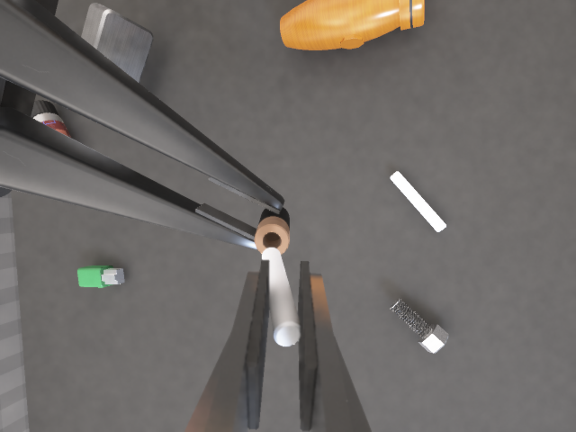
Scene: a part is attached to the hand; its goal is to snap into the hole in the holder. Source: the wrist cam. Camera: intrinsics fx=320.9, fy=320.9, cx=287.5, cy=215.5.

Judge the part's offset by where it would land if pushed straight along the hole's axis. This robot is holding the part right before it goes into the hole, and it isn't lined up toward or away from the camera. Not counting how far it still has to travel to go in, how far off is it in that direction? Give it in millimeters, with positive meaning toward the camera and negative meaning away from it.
-1.7 mm

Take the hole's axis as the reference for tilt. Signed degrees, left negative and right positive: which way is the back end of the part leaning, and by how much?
+8°

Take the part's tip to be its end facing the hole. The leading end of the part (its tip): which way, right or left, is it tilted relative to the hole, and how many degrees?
Left, 8°
